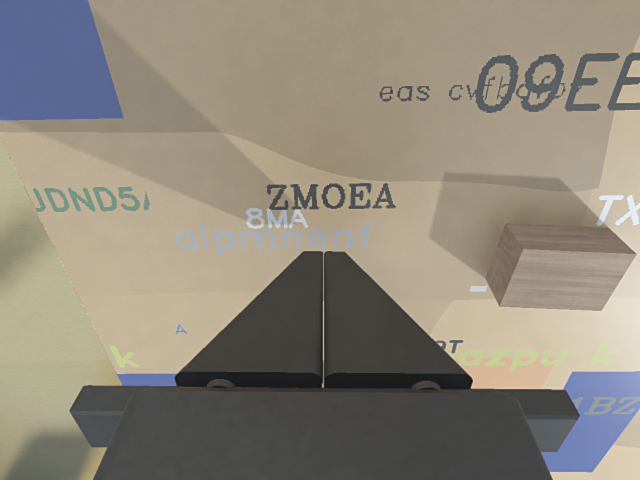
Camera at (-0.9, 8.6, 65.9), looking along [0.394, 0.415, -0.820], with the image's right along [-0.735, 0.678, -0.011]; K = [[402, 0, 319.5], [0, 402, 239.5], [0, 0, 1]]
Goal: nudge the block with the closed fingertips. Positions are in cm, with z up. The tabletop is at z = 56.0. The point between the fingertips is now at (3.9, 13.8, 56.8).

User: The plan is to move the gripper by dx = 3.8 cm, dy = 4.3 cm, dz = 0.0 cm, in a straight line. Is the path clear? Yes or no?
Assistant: Yes

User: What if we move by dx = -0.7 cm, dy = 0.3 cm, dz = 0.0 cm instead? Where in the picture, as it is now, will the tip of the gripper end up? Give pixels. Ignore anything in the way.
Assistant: (350, 254)

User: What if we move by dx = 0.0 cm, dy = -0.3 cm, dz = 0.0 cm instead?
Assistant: (317, 255)
